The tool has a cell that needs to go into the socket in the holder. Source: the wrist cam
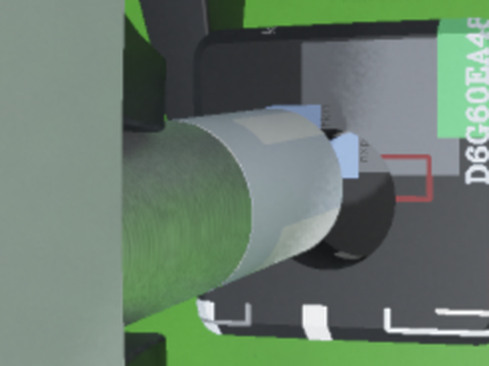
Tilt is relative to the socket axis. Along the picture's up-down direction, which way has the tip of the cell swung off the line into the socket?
Upward
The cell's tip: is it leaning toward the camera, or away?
toward
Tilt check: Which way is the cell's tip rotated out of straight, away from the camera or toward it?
The tip is rotated 7° toward the camera.
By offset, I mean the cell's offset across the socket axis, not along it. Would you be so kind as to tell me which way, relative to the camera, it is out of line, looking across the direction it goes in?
Away from the camera
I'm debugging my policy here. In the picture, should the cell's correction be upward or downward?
Downward
